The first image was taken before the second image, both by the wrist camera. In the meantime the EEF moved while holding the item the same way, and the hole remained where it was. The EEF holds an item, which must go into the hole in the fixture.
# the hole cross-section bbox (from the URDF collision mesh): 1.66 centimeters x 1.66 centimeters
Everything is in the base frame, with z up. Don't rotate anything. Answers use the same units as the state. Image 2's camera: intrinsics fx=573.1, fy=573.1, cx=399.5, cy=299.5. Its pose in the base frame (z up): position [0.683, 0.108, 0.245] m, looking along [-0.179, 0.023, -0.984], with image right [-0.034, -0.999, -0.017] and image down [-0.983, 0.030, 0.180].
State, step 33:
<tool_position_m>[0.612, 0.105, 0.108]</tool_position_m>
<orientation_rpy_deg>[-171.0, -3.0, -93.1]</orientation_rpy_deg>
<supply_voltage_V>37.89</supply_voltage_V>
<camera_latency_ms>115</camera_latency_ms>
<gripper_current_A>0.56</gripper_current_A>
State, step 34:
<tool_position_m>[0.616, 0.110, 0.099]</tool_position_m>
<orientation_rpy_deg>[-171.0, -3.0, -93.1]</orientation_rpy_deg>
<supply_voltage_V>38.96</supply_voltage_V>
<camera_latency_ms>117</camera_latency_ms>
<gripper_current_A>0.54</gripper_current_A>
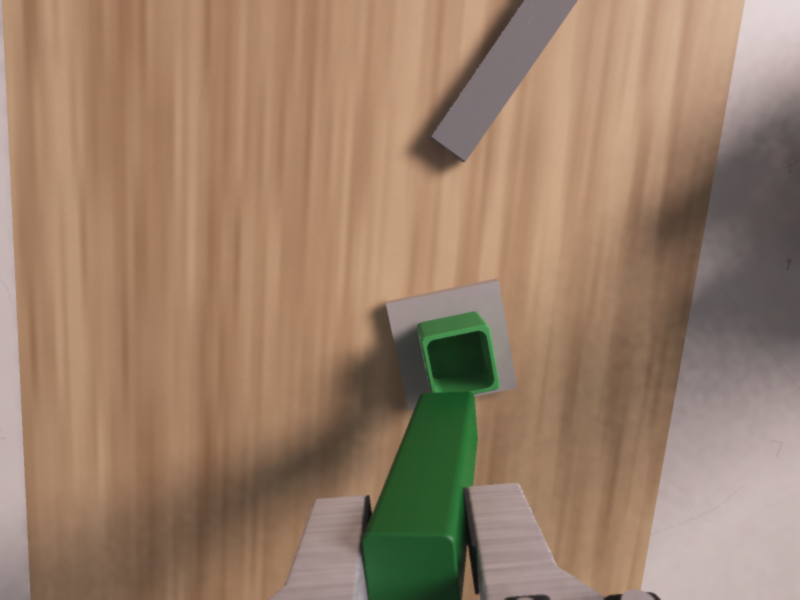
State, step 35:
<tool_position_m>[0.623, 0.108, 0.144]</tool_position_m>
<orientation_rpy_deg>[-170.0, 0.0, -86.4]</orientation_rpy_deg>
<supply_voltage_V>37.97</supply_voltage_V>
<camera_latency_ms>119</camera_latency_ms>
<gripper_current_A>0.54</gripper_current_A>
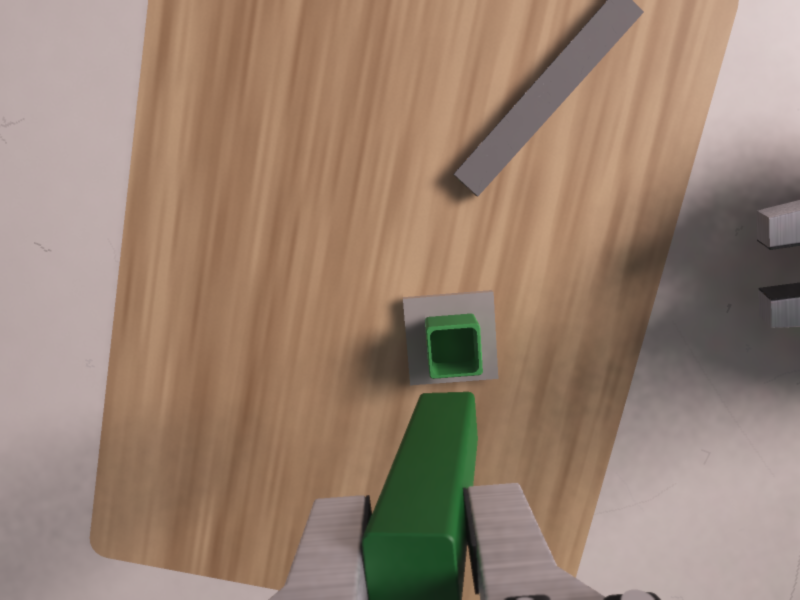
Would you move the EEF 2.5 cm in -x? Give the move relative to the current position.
[-0.025, 0.000, 0.000]
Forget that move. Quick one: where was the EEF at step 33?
[0.612, 0.105, 0.108]
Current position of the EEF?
[0.623, 0.108, 0.144]
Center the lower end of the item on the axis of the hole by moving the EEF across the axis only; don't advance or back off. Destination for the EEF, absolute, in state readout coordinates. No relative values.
[0.629, 0.103, 0.144]
